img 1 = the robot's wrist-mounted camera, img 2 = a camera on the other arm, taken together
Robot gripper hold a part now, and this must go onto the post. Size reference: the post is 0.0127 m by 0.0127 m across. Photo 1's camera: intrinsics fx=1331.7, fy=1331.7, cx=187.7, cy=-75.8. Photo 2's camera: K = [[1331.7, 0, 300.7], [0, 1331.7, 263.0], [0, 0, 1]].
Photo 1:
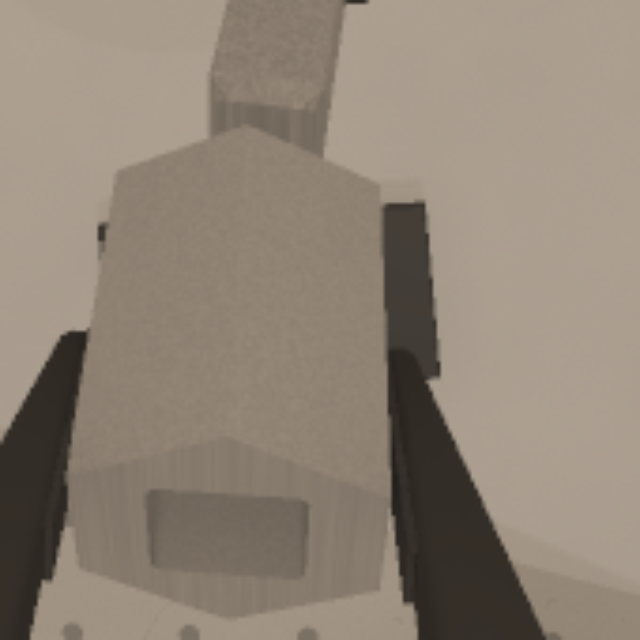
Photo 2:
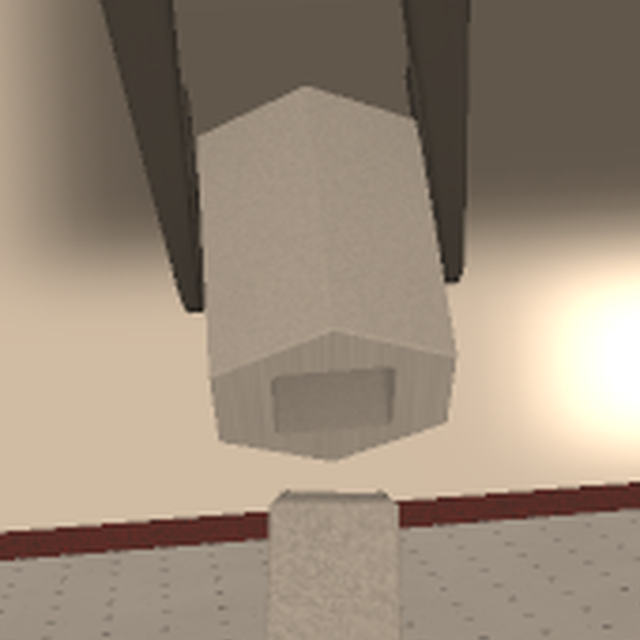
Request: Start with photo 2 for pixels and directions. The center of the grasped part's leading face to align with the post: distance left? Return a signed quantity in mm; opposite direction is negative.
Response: -0.2
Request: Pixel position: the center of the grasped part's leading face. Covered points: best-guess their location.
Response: [333, 401]
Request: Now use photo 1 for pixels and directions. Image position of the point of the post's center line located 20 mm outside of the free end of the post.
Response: [233, 284]
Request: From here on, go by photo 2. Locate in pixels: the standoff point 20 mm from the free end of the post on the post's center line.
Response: [335, 342]
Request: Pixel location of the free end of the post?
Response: [334, 510]
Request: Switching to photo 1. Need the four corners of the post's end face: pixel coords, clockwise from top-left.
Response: [215, 92], [313, 104], [310, 171], [216, 159]
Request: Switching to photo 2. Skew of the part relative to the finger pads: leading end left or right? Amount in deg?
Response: 1 degree left
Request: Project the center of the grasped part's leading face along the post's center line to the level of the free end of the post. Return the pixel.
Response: [332, 510]
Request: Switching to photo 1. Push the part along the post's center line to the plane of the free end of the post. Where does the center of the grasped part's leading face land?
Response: [265, 133]
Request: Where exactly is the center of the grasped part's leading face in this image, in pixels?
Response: [247, 224]
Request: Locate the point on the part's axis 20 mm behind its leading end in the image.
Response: [235, 402]
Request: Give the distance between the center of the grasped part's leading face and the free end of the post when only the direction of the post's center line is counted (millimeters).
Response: 12.6
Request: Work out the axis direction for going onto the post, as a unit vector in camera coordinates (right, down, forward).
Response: [0.19, -0.61, 0.77]
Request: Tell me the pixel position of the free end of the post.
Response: [263, 133]
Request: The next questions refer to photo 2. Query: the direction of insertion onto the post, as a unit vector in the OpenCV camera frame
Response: [-0.02, 0.82, -0.57]
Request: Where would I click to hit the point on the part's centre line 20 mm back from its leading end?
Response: [316, 250]
